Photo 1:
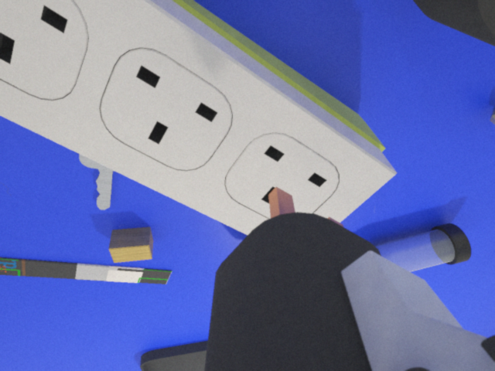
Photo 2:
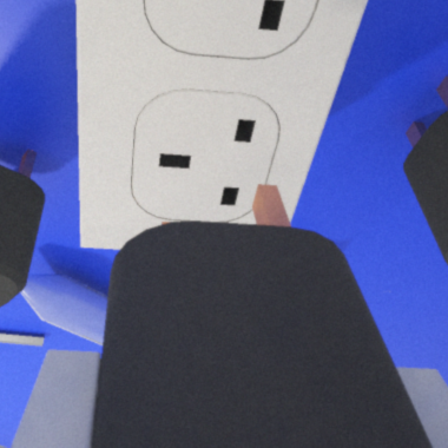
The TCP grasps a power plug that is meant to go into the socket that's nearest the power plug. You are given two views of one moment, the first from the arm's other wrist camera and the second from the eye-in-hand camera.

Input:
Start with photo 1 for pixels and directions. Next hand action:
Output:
It's lined up and straight, so guide it straight in.
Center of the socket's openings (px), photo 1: [281, 183]
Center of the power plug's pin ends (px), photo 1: [288, 226]
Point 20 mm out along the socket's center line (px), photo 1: [286, 215]
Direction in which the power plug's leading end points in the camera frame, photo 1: [0.01, -0.58, 0.81]
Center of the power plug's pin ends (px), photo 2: [211, 229]
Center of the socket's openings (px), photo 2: [202, 163]
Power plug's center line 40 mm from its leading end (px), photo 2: [237, 409]
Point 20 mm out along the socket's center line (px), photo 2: [209, 211]
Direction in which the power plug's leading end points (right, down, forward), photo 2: [0.00, -0.58, 0.81]
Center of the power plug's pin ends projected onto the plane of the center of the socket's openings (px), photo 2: [202, 163]
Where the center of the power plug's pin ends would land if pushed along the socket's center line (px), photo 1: [282, 183]
